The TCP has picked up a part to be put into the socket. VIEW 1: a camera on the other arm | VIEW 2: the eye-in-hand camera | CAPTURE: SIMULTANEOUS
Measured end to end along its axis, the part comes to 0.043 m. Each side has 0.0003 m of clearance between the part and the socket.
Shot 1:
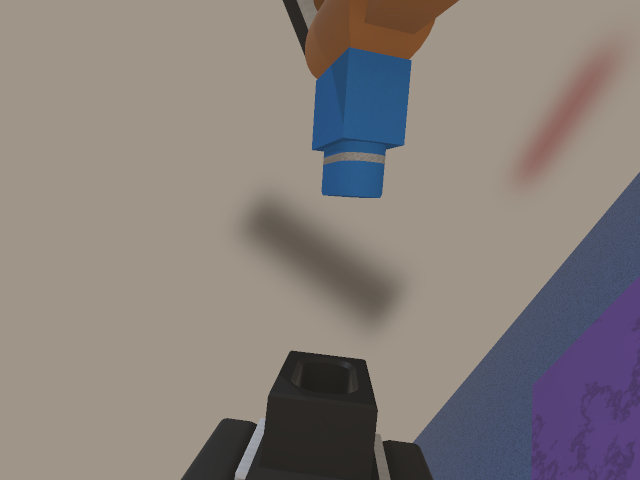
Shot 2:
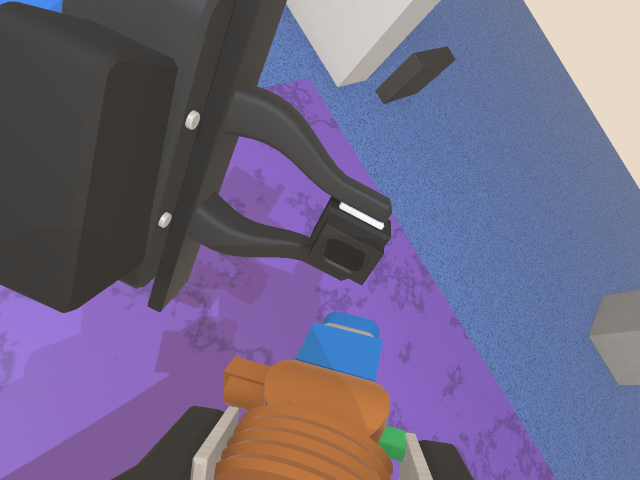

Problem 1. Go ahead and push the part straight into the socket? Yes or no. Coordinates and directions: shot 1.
No. Swing the part's back end 7° to the far side, pivoting on its tip. Twist it 21° clockwise, as seen from its back end. Move the part 0.9 mm left and 5.9 mm to the near side. Then push it straight in.
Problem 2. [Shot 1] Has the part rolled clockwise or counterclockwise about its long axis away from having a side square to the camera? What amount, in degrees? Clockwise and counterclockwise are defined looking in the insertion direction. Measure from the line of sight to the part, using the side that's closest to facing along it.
Counterclockwise, 22°
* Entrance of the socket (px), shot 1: (325, 372)
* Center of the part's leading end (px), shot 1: (349, 196)
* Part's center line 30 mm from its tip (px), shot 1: (363, 6)
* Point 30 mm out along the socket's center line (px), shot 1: (346, 173)
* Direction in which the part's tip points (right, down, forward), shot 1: [-0.07, 0.99, 0.10]
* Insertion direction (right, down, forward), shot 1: [-0.11, 0.99, -0.02]
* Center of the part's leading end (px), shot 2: (351, 327)
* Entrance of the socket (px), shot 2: (344, 256)
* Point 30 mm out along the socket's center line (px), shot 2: (330, 321)
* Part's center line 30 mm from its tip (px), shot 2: (317, 432)
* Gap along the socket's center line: 27.5 mm
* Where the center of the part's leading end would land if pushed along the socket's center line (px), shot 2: (360, 267)
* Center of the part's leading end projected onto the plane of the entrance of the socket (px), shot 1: (332, 361)
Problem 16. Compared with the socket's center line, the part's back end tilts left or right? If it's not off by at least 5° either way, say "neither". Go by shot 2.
Left
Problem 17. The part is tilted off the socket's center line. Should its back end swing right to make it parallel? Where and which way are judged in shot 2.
Yes
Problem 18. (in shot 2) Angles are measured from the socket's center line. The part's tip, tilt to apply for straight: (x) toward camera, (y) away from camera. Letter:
x
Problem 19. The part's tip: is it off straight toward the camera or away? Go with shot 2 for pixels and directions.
Away, by 4°.
